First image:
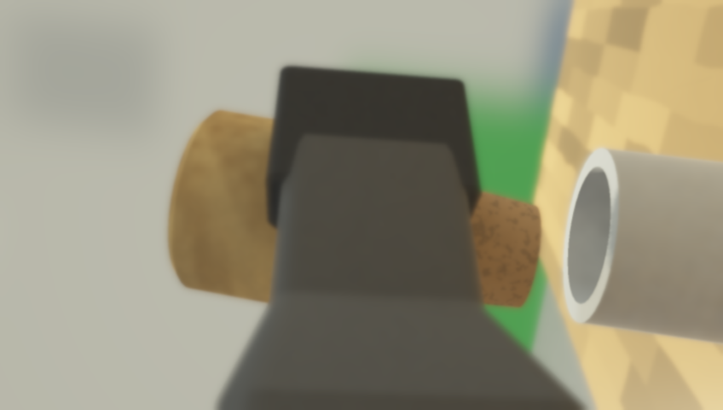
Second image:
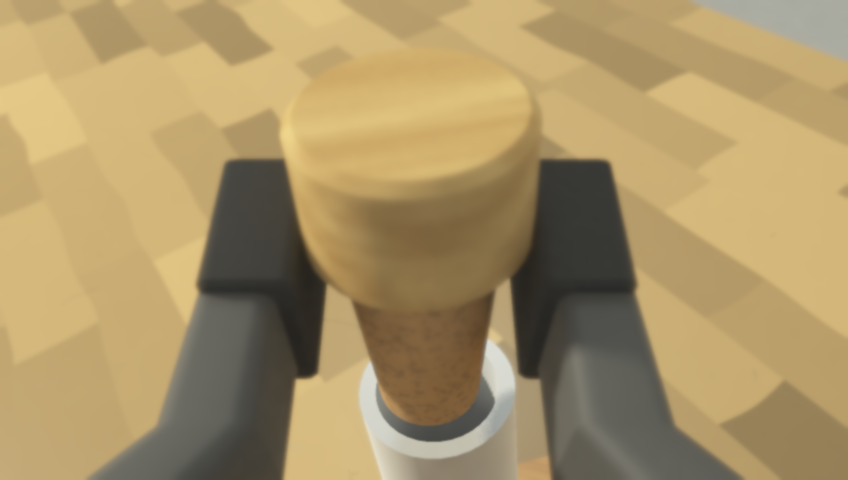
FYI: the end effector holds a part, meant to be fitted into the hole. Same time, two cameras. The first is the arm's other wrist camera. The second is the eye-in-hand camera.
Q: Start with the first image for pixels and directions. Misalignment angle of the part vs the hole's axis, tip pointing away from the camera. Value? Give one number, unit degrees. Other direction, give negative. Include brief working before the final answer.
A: If it were straight, the part would be seen about 80° from end-on
It's seen about 77° from end-on
Its tail end leans 80 - 77 = 3° toward the camera, so its tip points away from the camera
Answer: 3

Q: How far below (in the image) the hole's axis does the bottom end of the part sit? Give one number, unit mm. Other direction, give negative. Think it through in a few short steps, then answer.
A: Tip at [526, 256], hole at [586, 234]
Gap along the axis ≈ 7.3 mm
Pushed straight in, it lands at [588, 264]
Its miss has a component of 29.4 px down in the image
Scale that way ≈ 8.38 px/mm
Offset = 29.4 / 8.38 = 3.5 mm
Answer: 3.5

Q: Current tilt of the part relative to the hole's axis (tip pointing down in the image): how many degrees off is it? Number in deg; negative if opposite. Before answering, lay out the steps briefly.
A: Tip at [526, 256]
30 mm back along its center line: [280, 212]
If it were straight, that would be at [281, 222]
The difference has a component of 10.0 px up in the image
At about 8.14 px/mm, that's 10.0 / 8.14 = 1.2 mm
Its tail end leans asin(1.2 / 30) = 2° that way, so its tip points down in the image
Answer: 2

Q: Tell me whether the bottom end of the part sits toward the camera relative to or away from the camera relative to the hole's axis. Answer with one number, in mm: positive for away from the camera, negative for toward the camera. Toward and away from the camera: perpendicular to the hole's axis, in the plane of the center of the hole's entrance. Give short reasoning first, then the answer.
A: The first image: tip at [526, 256], hole at [586, 234]
The second image: tip at [429, 381], hole at [436, 386]
Let g be the gap along the axis, d the offset away from the first image's camera, and s the offset downward in the first image
s ≈ 3.5 mm
In the first image it looks 6.4 mm out along the axis: 0.96 g + 0.27 d - 0.01 s = 6.4
In the second image it looks -0.7 mm across the axis (right is positive): -0.73 d - 0.68 s = -0.7
Solving: g = 7.4 mm, d = -2.3 mm
Answer: -2.3

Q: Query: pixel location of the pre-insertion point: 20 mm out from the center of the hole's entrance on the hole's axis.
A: [423, 212]

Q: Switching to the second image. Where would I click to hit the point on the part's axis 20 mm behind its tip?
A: [421, 269]

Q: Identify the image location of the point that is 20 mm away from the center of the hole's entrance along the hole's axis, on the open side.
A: [420, 288]

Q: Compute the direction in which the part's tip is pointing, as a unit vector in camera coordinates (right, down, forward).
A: [0.05, 0.73, 0.69]

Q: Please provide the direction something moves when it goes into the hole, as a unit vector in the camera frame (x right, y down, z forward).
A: [0.11, 0.72, 0.69]

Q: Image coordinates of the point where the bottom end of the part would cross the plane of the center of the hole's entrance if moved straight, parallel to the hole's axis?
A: [435, 413]

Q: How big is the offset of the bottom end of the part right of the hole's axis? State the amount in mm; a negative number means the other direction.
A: -0.8

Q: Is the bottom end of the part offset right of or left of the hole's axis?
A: Left
